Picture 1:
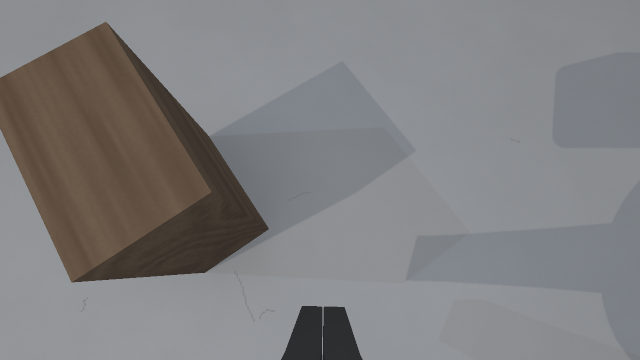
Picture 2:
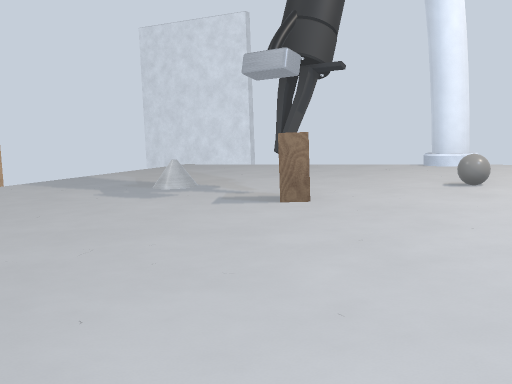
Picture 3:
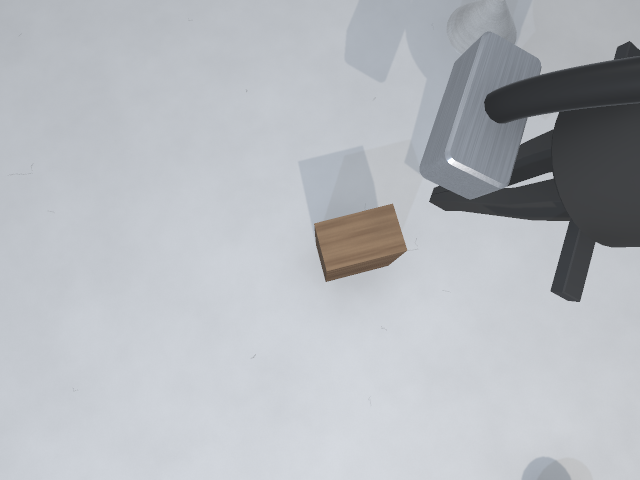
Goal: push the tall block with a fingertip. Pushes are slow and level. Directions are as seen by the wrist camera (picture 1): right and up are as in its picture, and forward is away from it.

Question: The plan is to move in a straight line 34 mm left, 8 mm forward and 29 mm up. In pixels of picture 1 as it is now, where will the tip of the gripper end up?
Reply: (199, 214)

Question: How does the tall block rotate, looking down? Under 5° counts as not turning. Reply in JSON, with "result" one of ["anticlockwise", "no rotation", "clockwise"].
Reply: {"result": "no rotation"}

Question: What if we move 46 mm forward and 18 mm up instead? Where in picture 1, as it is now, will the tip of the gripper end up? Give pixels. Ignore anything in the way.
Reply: (321, 231)

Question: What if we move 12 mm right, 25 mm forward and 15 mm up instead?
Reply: (357, 252)

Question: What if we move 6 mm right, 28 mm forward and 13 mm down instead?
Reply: (340, 333)
